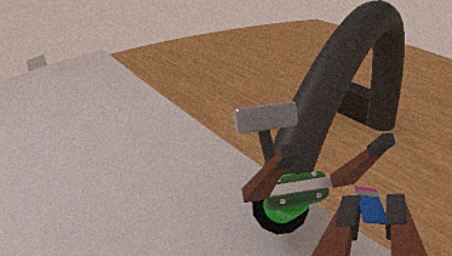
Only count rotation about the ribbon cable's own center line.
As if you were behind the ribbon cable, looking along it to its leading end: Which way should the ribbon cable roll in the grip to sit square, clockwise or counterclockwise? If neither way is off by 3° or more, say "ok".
counterclockwise
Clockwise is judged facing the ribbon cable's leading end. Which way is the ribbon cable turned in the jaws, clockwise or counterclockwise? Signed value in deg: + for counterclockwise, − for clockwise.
14
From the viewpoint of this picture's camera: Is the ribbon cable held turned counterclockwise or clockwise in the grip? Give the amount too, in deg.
clockwise, 14°
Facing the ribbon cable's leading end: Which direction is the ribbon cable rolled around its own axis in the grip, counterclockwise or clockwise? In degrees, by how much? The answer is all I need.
counterclockwise, 14°
